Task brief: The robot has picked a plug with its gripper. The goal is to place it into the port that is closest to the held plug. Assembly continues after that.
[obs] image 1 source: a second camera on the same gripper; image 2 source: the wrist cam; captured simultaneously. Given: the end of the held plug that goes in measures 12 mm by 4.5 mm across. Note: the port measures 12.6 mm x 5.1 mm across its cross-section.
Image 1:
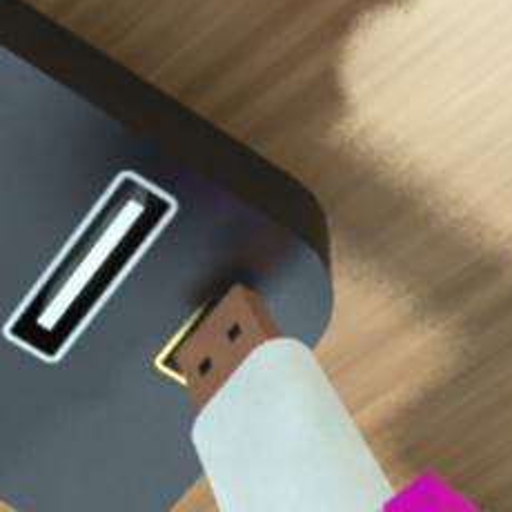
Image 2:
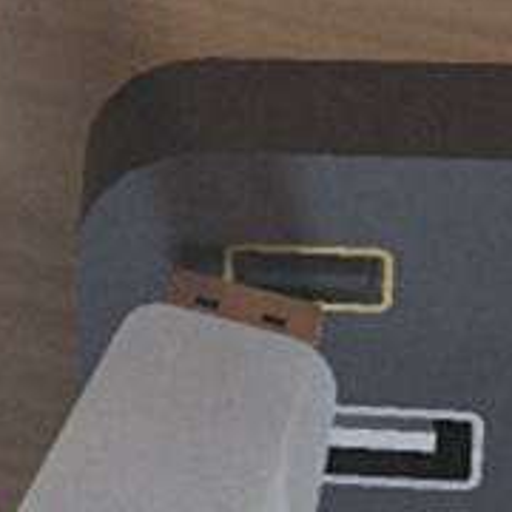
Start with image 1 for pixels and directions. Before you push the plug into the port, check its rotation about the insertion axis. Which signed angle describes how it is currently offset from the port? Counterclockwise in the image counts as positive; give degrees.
-7.1°
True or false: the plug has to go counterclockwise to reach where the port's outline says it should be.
True.
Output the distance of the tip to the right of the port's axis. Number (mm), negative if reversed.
1.7
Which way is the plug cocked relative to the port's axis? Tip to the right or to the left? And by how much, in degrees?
left, 22.0°
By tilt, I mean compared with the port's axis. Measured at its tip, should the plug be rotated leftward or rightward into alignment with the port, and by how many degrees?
Rightward, 22.0°
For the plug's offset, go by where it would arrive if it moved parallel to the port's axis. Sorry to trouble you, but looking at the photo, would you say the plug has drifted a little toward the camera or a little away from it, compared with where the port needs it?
toward
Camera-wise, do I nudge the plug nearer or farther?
farther
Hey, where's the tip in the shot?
(217, 325)
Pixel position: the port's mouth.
(202, 340)
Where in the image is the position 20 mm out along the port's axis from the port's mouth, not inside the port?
(187, 460)
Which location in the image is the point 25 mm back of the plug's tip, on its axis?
(295, 483)
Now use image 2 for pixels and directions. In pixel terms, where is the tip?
(246, 312)
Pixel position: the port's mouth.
(307, 277)
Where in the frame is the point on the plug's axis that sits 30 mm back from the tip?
(181, 490)
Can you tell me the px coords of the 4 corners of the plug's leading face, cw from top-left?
(178, 266), (324, 304), (316, 359), (171, 319)
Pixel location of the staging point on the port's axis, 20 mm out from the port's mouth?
(331, 469)
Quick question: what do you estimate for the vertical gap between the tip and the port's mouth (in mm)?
3.3 mm
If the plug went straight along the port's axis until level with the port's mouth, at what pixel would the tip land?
(244, 284)
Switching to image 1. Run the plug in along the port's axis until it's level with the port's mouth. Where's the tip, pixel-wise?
(219, 308)
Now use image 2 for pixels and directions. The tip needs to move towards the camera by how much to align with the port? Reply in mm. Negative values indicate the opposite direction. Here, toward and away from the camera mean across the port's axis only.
0.5
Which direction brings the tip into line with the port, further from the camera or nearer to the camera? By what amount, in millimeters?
nearer, 0.5 mm
